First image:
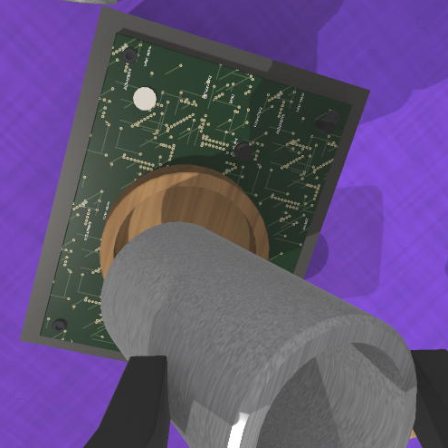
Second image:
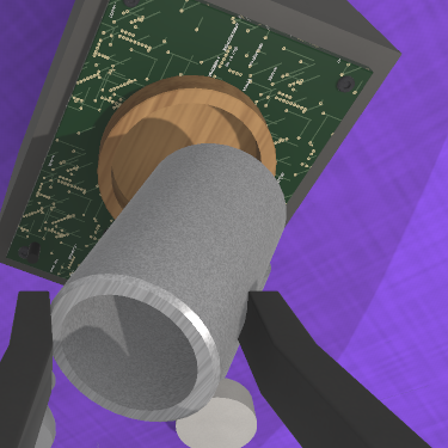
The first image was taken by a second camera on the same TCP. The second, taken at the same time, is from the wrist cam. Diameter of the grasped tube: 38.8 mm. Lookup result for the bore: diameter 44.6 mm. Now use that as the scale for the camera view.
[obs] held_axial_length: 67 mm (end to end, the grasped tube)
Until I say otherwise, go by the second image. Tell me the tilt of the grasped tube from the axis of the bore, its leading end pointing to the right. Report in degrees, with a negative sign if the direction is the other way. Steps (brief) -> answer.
Leading end at x=212, y=209
50 mm back along its center line: x=152, y=310
If it were straight, that would be at x=234, y=319
The difference has a component of 79.5 px to the left
At about 4.62 px/mm, that's 79.5 / 4.62 = 17.2 mm
Its tail end leans asin(17.2 / 50) = 20° that way, so its leading end points to the right
Final answer: 20
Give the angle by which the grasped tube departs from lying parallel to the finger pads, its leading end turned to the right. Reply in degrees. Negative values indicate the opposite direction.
28
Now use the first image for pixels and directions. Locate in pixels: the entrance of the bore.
x=186, y=255
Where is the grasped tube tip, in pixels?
x=171, y=292
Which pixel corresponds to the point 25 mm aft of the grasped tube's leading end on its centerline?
x=214, y=329
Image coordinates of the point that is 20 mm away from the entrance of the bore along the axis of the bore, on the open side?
x=191, y=281
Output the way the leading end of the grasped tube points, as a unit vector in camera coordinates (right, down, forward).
[-0.45, -0.17, 0.88]
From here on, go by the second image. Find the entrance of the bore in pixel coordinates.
x=185, y=174
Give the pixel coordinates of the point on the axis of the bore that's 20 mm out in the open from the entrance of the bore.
x=189, y=205
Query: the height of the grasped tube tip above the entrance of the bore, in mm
23.4
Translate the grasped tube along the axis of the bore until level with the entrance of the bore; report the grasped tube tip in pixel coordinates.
x=205, y=172
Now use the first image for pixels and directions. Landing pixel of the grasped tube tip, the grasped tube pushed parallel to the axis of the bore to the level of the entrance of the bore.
x=167, y=259
